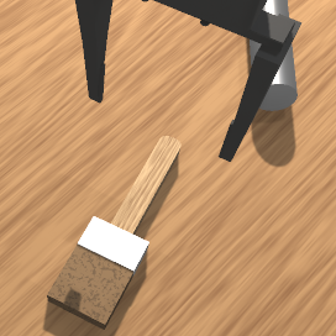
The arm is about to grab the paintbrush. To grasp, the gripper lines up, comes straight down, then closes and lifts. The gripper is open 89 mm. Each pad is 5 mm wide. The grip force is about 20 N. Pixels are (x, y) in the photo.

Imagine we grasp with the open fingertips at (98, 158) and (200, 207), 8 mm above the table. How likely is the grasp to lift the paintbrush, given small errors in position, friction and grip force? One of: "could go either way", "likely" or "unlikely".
likely
